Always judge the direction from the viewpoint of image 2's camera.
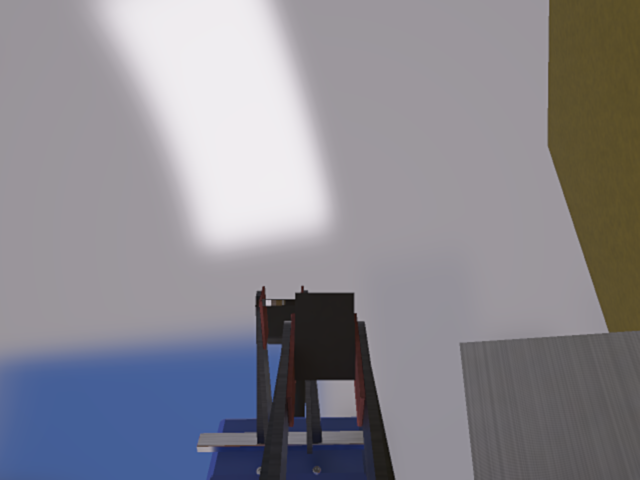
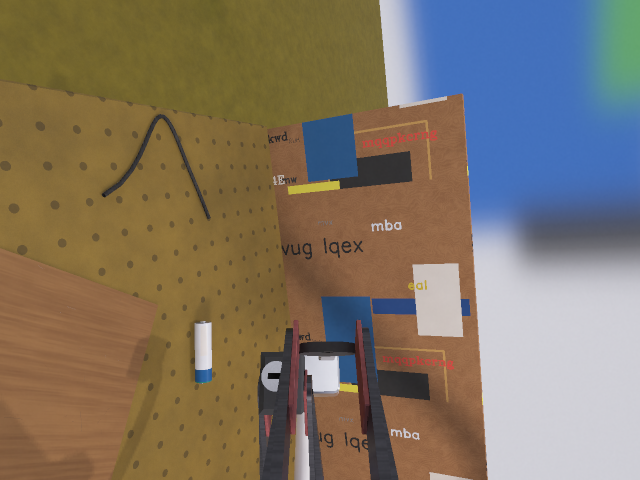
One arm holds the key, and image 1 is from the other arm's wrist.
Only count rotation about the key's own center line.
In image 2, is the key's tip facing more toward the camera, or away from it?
away
